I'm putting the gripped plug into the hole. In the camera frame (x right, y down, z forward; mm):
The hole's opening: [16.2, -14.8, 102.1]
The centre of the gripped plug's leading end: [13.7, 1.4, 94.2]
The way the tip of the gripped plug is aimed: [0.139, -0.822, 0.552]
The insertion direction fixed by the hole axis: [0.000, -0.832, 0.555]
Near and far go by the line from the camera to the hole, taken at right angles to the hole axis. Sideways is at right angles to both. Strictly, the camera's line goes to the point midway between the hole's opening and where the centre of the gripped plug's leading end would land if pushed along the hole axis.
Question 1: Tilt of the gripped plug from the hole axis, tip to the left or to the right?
right

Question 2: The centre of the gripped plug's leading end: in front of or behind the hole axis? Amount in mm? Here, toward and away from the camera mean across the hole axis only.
behind, 1.9 mm

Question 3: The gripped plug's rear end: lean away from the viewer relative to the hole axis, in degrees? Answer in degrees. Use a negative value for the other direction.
-1.7

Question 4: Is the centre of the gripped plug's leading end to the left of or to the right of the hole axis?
left
